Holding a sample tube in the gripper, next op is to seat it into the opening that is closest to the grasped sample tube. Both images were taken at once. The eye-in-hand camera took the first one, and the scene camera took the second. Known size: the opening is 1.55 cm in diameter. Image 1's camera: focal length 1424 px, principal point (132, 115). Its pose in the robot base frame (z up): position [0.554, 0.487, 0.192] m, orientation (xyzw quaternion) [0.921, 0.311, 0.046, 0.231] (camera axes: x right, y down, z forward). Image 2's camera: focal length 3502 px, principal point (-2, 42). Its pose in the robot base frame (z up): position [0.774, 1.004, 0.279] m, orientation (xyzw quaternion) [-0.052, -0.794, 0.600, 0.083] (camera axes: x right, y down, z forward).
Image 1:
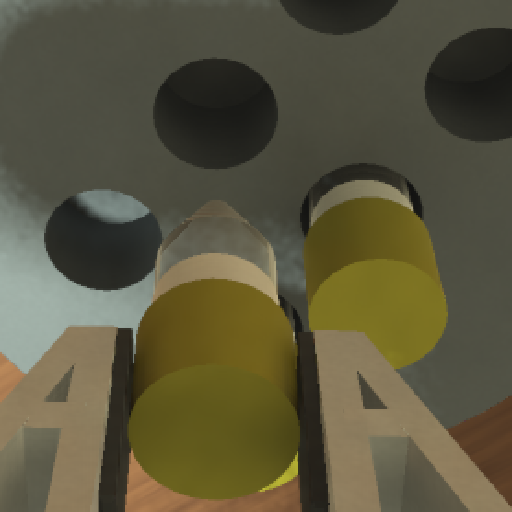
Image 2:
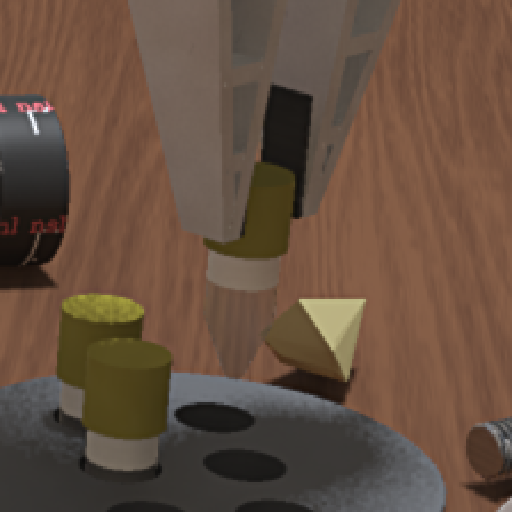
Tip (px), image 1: (216, 211)
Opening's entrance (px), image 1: (215, 114)
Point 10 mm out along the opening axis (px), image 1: (214, 153)
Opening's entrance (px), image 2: (245, 465)
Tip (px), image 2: (233, 376)
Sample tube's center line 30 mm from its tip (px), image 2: (247, 222)
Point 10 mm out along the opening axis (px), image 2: (249, 415)
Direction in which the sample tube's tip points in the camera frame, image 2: [-0.07, 0.96, 0.27]
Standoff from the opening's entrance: 16.3 mm
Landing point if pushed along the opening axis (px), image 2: (225, 458)
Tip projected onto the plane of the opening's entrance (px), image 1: (217, 145)
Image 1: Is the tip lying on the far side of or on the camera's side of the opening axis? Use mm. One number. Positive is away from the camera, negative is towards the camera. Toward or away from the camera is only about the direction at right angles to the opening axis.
4.3
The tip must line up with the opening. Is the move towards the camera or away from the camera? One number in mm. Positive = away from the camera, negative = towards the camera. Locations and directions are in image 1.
-4.3
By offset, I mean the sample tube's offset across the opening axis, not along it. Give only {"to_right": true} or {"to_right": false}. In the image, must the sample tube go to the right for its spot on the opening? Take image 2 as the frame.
{"to_right": true}
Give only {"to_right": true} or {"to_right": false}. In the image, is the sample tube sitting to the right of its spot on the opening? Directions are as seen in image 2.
{"to_right": false}
